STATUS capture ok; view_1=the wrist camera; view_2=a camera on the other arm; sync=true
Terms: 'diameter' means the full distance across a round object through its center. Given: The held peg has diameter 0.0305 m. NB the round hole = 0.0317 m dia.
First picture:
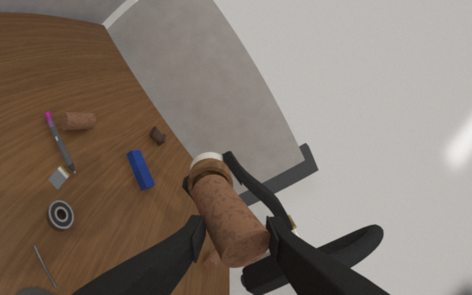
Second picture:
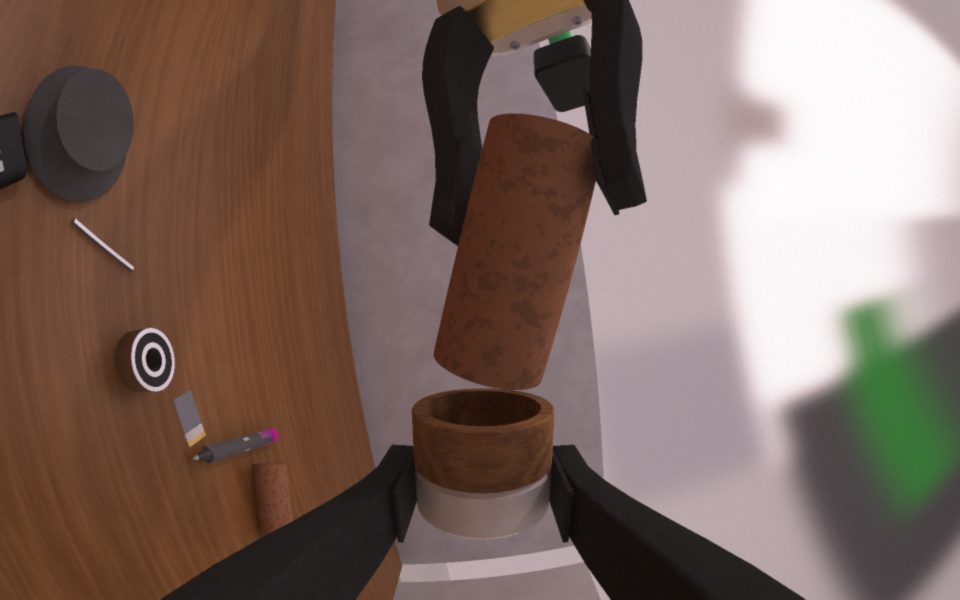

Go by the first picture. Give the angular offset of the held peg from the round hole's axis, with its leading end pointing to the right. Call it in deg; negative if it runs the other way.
-16
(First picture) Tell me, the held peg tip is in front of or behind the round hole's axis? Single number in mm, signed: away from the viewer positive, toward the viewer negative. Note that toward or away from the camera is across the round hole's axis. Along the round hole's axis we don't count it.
-2.6
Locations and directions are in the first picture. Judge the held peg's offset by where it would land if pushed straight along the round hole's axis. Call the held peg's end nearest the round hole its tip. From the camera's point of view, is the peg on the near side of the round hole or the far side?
The near side.
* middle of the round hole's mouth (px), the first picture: x=210, y=186
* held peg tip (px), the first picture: x=210, y=191
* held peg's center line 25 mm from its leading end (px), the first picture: x=222, y=210
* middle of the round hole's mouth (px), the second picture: x=483, y=406
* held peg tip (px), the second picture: x=488, y=364
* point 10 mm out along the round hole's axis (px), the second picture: x=483, y=370
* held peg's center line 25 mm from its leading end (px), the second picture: x=511, y=276
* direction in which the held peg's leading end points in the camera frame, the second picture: [-0.24, 0.96, 0.18]
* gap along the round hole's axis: 11.2 mm
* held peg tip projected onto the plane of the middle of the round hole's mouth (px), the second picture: x=488, y=403
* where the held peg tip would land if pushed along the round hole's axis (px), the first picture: x=210, y=184
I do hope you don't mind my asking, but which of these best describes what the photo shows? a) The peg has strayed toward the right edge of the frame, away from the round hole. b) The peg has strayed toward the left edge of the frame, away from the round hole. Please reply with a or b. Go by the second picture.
a
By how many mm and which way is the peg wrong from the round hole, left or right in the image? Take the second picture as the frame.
1.4 mm right
